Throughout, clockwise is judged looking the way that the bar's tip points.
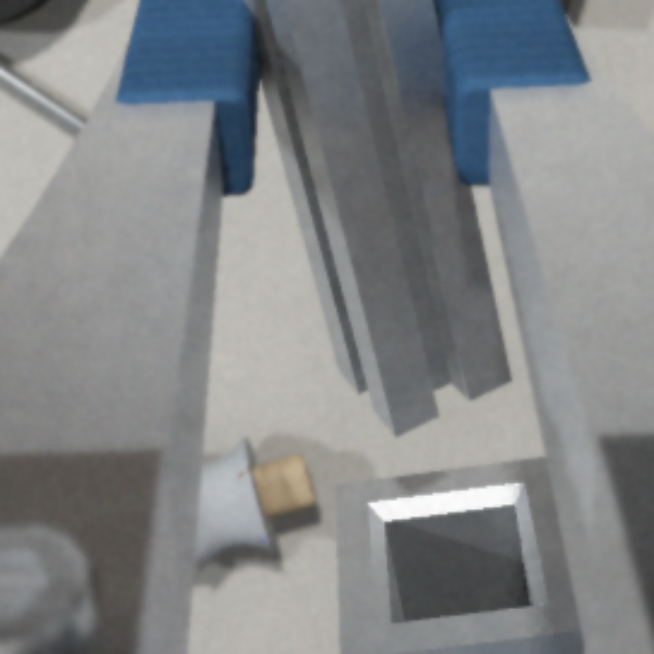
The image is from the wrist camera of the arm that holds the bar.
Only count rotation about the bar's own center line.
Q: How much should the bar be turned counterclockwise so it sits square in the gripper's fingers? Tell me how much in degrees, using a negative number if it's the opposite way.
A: -23.9
